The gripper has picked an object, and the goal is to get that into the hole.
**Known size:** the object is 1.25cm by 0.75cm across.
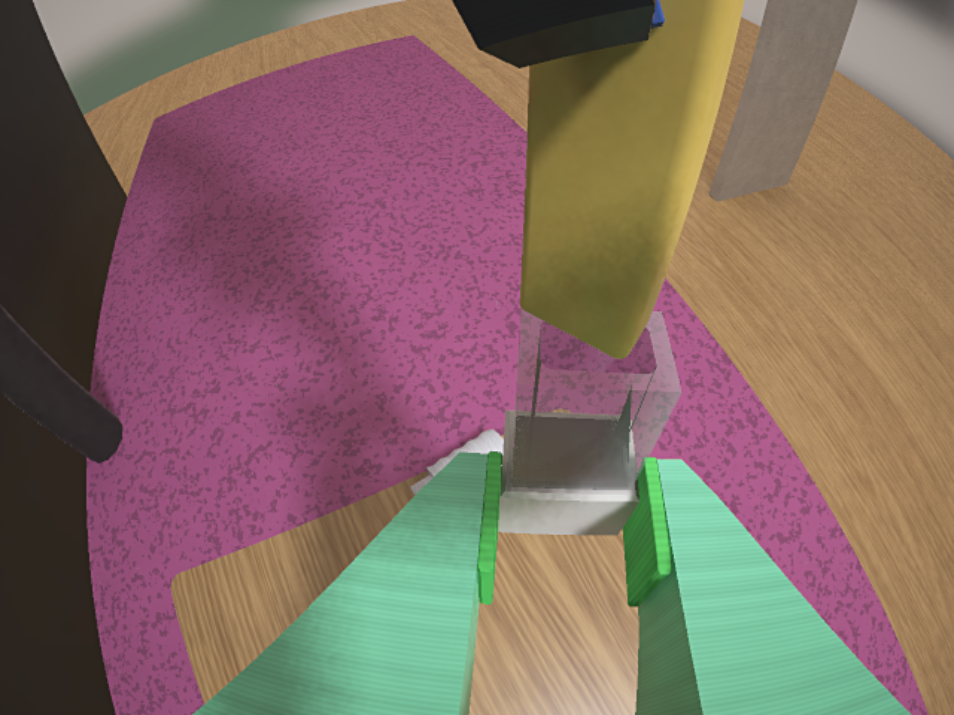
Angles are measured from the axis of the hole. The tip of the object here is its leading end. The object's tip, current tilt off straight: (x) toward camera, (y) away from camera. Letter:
y

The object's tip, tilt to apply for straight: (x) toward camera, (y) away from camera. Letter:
x

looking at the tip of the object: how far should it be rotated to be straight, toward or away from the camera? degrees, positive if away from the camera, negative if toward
-6°

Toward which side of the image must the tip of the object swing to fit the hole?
Right

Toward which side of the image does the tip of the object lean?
Left

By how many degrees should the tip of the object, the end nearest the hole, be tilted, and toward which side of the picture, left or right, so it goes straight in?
2° to the right

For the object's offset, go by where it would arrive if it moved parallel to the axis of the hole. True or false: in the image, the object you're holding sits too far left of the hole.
True

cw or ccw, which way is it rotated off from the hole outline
cw

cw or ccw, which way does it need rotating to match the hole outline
ccw

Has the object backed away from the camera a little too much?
No

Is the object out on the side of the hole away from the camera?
No

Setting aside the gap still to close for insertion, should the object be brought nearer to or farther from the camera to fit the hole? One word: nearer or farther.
farther
